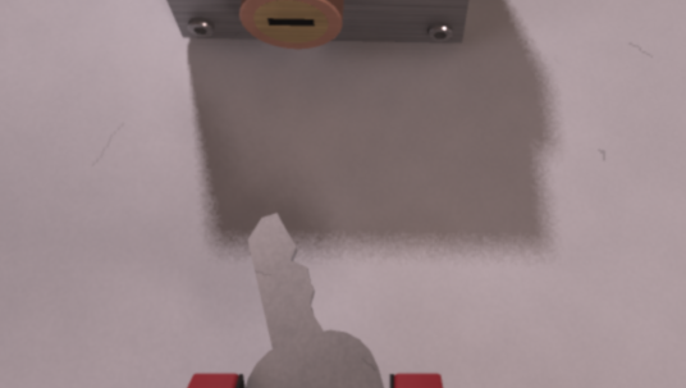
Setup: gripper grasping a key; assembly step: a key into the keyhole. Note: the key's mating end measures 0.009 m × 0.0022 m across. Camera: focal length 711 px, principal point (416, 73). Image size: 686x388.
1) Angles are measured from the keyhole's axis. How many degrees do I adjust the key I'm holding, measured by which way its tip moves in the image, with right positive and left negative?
19°

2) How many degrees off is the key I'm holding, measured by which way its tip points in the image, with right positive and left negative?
-19°

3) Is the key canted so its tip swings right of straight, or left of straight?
Left

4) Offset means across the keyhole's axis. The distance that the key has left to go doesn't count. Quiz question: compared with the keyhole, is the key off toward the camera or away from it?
Away from it

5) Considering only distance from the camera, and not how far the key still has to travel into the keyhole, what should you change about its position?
Move it closer to the camera
